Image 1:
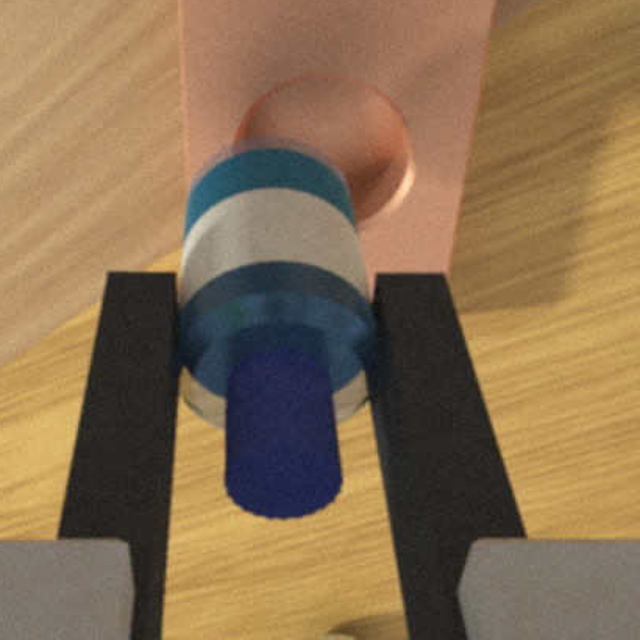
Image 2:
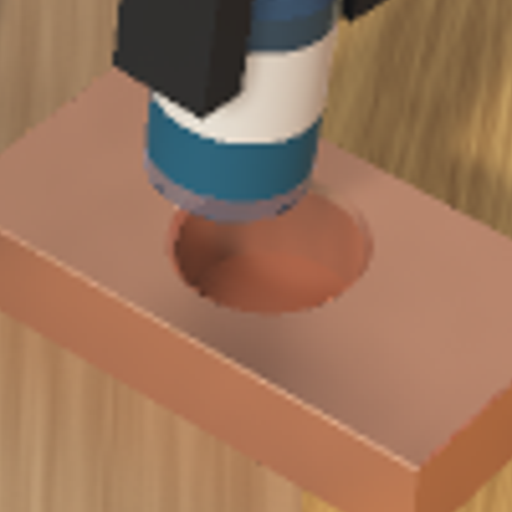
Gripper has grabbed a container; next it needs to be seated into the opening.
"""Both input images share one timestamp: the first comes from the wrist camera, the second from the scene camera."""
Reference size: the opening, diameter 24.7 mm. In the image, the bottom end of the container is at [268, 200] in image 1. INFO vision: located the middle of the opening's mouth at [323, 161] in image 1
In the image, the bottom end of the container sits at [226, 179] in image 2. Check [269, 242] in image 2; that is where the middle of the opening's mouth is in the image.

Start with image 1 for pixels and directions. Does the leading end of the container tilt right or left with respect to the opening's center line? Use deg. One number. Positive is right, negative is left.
-6

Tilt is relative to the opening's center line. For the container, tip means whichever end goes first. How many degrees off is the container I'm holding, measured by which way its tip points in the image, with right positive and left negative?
-6°

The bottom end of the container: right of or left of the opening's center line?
left

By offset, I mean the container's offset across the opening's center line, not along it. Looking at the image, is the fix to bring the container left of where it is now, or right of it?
The fix is to bring it right.

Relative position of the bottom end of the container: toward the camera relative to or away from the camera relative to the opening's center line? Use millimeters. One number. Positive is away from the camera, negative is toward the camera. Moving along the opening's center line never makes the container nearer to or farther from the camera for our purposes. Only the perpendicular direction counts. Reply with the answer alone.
-1.2

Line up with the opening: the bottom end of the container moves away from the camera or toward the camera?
away

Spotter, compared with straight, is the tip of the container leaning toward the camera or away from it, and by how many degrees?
Toward the camera, 3°

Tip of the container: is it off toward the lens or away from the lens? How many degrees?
Toward the lens, 3°
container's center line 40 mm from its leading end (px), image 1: [281, 434]
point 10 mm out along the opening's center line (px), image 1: [322, 195]
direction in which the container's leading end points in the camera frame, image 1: [-0.01, -0.62, 0.78]
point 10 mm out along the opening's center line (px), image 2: [270, 183]
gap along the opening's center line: 14.6 mm
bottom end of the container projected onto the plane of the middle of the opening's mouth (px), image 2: [225, 266]
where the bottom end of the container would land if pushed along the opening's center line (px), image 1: [275, 149]
